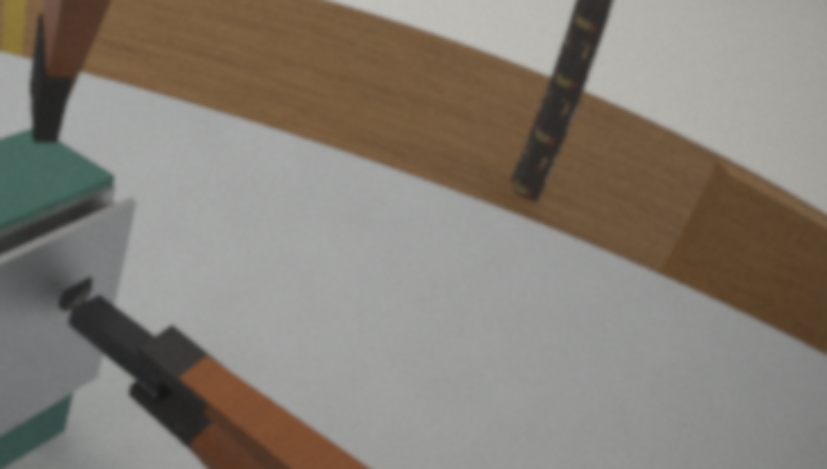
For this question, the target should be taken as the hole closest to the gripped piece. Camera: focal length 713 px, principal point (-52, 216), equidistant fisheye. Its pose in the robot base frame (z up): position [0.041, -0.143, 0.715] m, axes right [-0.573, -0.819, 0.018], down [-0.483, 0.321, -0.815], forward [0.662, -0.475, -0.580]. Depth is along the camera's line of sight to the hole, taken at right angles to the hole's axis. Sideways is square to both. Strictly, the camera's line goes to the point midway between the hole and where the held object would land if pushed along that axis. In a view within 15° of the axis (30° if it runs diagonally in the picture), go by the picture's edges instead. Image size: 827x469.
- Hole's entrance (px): (76, 293)
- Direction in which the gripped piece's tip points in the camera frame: [-0.58, -0.46, 0.68]
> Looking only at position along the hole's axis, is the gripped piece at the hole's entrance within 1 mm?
No
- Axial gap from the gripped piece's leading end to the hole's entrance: 5.5 mm
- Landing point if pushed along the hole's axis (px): (72, 299)
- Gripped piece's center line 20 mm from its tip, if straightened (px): (132, 349)
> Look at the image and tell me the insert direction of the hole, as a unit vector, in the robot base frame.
[1.00, 0.00, 0.00]
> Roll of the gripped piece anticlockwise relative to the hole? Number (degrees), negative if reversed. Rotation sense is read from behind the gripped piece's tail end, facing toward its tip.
-3
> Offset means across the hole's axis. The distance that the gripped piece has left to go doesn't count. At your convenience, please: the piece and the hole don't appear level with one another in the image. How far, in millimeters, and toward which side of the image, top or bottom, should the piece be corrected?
Toward the top, 2.4 mm
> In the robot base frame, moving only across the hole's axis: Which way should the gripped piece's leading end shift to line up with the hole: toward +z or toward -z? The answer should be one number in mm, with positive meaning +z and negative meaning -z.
1.9
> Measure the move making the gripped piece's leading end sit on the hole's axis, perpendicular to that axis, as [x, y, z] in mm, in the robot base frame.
[0.0, -1.5, 1.9]
